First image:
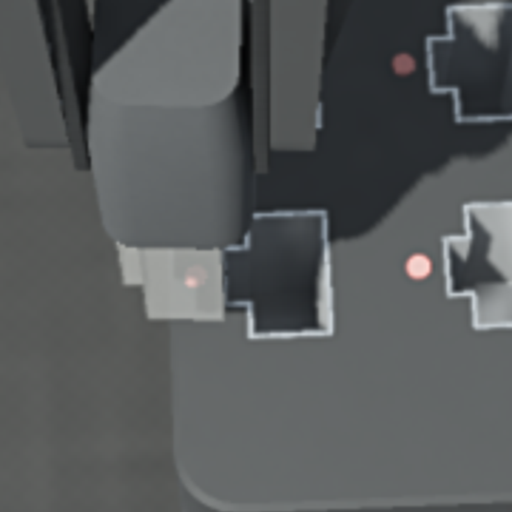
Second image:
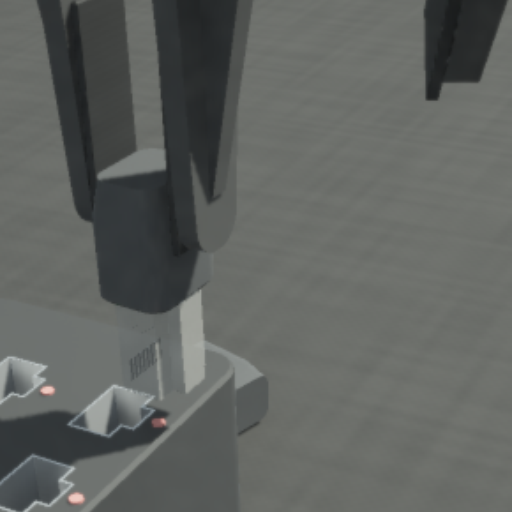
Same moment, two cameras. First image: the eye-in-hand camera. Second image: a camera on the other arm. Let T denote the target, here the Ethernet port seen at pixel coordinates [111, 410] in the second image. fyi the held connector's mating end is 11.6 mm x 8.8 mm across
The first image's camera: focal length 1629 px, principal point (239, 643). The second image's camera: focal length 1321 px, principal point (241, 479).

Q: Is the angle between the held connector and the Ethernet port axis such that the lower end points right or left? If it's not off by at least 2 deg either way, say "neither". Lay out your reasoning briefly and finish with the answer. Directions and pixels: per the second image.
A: Lower end at (165, 377)
30 mm back along its center line: (149, 188)
If it were straight, that would be at (149, 188)
The difference has a component of 0.0 px left
At about 7.39 px/mm, that's 0.0 / 7.39 = 0.0 mm
Its top leans asin(0.0 / 30) = 0° that way
Answer: neither

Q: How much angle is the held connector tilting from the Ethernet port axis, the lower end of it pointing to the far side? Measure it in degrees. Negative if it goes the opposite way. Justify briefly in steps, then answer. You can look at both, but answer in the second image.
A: If it were straight, the held connector would be seen about 59° from end-on
It's seen about 59° from end-on
Its top leans 59 - 59 = 0°
Answer: 0

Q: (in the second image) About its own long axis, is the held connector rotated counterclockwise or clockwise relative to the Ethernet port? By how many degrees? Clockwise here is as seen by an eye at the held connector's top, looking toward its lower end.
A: 4 deg clockwise

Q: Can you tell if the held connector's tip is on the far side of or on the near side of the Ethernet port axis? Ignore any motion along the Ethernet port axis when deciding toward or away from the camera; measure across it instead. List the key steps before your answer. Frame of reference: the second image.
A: The second image: lower end at (165, 377), Ethernet port at (111, 410)
The first image: lower end at (188, 260), Ethernet port at (287, 273)
Let g be the gap along the axis, d the offset away from the second image's camera, and s the offset to the right in the second image
s ≈ 8.5 mm
In the second image it looks 4.0 mm out along the axis: 0.84 g + 0.54 d - 0.01 s = 4.0
In the first image it looks 0.9 mm out along the axis: 0.47 g - 0.67 d - 0.57 s = 0.9
Solving: g = 7.2 mm, d = -3.6 mm
Answer: Near side

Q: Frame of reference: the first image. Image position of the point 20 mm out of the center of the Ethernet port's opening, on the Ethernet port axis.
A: (291, 153)

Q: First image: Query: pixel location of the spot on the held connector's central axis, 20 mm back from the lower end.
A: (176, 130)

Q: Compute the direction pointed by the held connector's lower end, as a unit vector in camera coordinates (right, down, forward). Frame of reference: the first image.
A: [0.01, 0.27, 0.96]

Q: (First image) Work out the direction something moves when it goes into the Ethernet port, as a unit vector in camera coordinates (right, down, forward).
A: [0.01, 0.27, 0.96]

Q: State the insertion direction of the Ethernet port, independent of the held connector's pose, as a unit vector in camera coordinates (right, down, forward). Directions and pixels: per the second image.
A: [0.04, 0.81, 0.59]

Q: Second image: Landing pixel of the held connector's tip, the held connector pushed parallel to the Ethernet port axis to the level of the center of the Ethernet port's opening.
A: (168, 418)

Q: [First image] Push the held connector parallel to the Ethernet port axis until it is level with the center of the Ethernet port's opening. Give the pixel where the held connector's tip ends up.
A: (191, 298)

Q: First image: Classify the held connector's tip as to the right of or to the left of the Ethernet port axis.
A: Left

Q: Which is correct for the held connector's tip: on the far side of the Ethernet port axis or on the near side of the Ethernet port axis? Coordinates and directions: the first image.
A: Near side

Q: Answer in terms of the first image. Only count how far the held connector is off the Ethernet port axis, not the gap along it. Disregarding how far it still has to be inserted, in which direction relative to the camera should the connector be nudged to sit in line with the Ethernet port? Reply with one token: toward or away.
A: away
